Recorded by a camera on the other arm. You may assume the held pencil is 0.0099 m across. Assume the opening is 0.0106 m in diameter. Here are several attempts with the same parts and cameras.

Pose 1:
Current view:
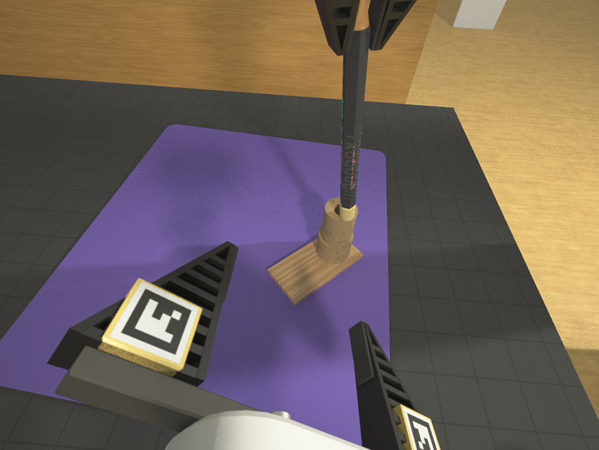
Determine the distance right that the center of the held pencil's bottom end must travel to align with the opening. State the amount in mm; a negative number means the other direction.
-5
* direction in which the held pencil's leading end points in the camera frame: [0.10, 0.56, 0.82]

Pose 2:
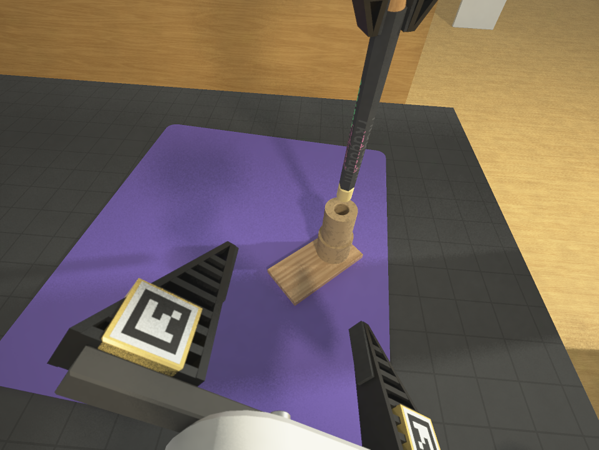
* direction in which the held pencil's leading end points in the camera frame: [-0.01, 0.45, 0.89]

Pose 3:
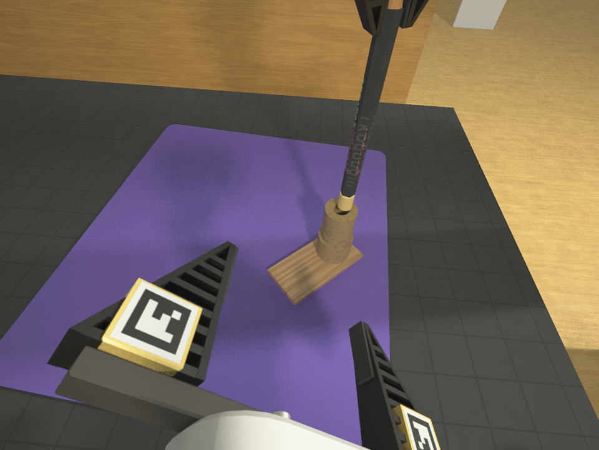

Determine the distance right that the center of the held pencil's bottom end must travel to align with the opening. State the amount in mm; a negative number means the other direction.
-2
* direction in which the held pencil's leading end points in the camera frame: [-0.04, 0.63, 0.78]

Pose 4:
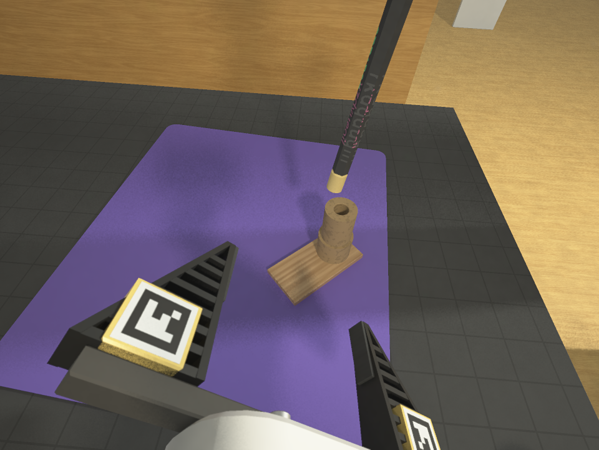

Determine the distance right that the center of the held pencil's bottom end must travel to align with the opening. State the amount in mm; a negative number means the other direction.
7
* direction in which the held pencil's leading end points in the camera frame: [-0.19, 0.69, 0.69]

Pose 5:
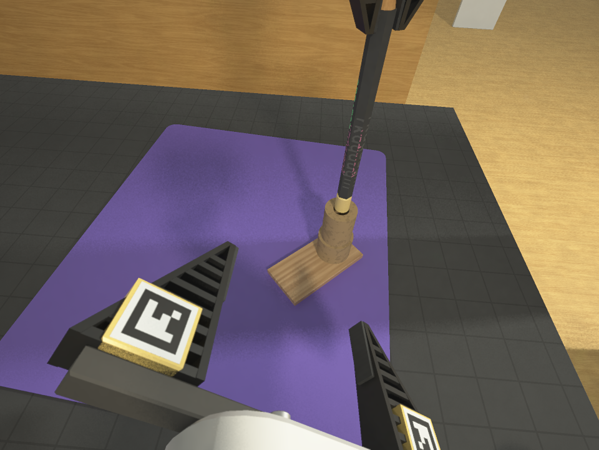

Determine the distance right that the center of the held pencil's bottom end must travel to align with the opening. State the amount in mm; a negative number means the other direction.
0
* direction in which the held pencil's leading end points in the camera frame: [-0.04, 0.63, 0.77]

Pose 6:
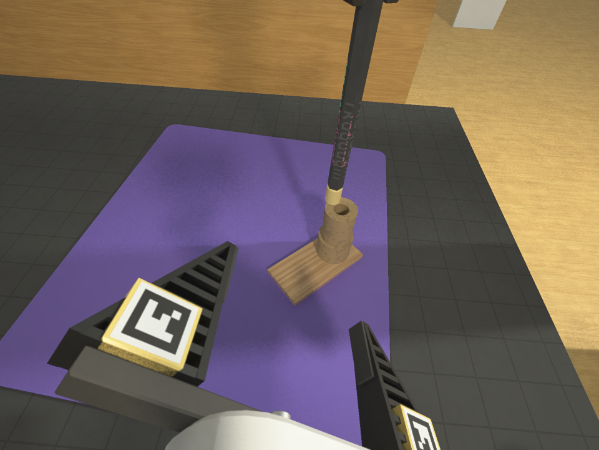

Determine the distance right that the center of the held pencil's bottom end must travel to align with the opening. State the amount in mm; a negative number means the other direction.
7
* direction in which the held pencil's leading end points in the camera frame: [-0.04, 0.61, 0.79]

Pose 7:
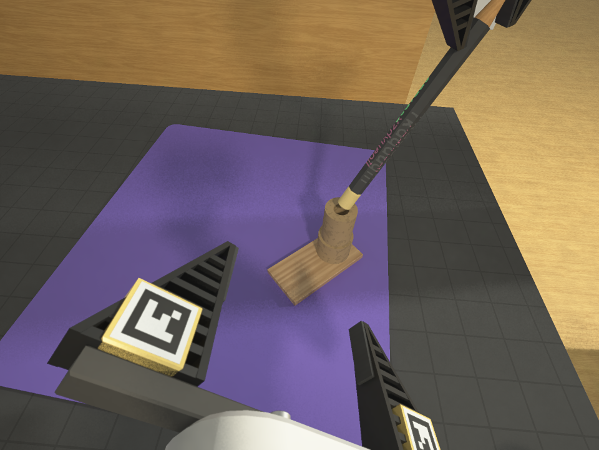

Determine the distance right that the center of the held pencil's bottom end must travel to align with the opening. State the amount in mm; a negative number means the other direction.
-1
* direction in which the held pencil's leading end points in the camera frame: [-0.47, 0.69, 0.55]

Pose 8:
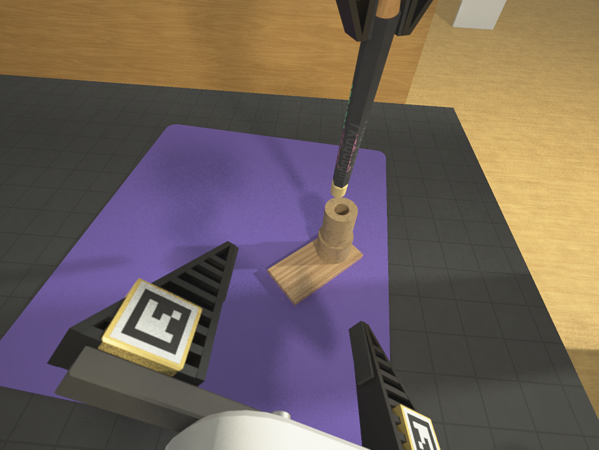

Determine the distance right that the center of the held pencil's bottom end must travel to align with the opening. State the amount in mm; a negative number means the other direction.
5
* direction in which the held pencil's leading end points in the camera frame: [0.00, 0.35, 0.94]
